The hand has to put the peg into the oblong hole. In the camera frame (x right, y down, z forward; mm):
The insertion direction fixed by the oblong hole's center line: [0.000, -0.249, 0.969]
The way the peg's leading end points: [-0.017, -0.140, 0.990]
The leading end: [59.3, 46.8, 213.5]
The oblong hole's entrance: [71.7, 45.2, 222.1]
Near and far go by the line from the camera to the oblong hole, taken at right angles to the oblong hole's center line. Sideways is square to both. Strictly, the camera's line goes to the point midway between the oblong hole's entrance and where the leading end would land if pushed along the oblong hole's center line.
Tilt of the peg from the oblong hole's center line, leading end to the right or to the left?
Left
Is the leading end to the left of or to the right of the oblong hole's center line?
Left
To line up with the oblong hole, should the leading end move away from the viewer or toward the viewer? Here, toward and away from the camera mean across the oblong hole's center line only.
Away
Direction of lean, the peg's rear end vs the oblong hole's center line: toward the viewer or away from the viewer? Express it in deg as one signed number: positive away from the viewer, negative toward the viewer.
-4.7
